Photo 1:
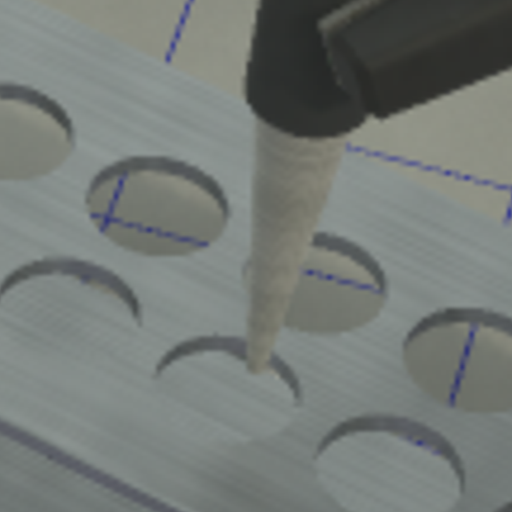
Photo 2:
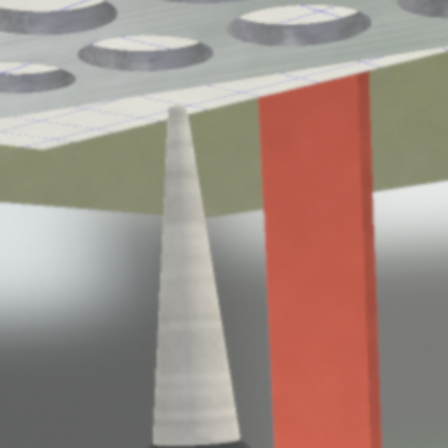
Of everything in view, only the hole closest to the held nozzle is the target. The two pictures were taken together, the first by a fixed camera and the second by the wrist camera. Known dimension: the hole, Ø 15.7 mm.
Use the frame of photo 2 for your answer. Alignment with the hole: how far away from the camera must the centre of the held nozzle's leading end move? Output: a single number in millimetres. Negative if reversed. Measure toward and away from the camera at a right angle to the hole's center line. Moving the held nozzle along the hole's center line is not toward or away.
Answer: 0.7
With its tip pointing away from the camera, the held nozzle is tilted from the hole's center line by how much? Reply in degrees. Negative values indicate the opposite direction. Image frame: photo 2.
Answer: 0.0
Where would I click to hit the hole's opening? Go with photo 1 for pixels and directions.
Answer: [227, 388]
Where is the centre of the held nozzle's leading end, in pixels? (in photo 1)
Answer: [255, 367]
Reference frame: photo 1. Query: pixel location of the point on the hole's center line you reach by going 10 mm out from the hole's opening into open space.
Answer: [239, 322]
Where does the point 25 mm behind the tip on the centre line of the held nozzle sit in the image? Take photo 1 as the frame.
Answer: [288, 198]
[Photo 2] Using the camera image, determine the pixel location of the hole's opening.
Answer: [146, 54]
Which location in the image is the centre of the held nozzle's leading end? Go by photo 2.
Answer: [177, 107]
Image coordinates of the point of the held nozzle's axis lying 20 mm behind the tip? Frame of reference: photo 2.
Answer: [187, 283]
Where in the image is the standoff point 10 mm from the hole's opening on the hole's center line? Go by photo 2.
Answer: [151, 144]
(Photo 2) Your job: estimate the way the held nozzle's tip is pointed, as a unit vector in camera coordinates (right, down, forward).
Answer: [-0.04, -0.99, -0.14]
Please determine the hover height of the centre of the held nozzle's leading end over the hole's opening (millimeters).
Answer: 6.1
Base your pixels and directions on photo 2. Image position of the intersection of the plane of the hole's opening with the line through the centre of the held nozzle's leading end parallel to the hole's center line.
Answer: [174, 52]
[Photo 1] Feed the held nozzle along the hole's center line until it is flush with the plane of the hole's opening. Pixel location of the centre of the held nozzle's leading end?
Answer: [247, 407]
